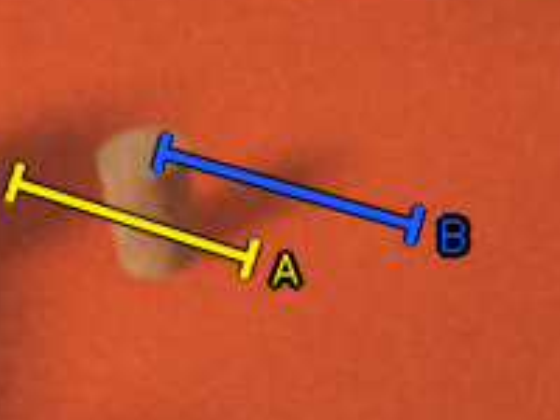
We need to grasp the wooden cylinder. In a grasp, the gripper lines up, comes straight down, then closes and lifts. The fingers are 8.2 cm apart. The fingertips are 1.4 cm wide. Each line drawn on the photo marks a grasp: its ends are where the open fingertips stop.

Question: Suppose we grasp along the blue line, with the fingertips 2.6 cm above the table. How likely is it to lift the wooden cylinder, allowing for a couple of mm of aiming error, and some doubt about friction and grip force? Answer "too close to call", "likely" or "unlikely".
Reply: unlikely
